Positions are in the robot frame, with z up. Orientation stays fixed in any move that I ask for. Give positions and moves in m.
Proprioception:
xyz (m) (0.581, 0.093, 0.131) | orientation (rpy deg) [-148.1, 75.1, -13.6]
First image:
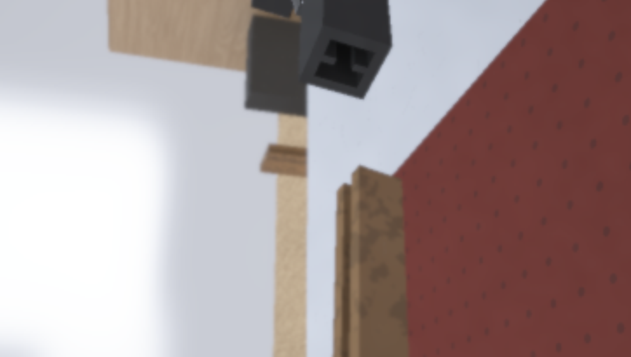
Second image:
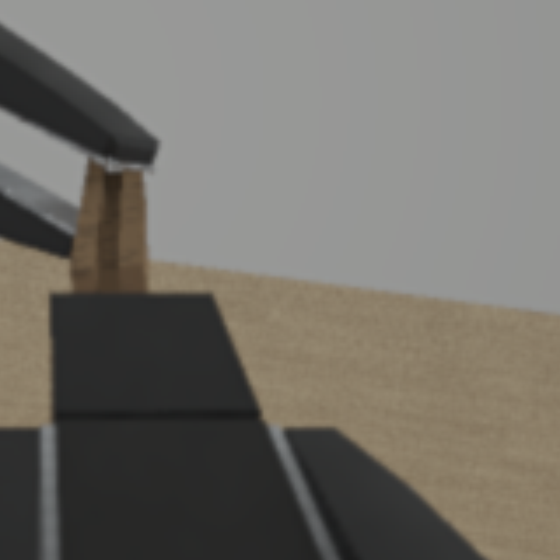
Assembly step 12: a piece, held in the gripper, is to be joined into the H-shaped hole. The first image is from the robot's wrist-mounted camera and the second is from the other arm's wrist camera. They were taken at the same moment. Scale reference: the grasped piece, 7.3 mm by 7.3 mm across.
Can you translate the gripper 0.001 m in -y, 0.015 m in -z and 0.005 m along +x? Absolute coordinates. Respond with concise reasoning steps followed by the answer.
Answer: Now at (0.581, 0.093, 0.131)
Move by (0.005, -0.001, -0.015)
x: 0.581 + 0.005 = 0.586
y: 0.093 - 0.001 = 0.092
z: 0.131 - 0.015 = 0.116
=> (0.586, 0.092, 0.116)
